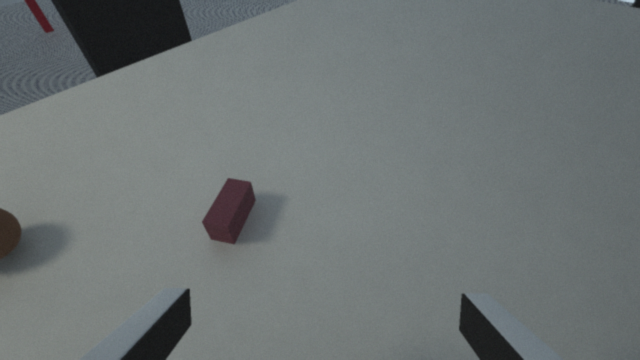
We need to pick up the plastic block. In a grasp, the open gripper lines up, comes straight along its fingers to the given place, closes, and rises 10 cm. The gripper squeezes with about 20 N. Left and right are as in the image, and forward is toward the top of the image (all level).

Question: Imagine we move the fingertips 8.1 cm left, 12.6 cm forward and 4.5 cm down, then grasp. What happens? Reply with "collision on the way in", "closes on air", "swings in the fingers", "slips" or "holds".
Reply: closes on air
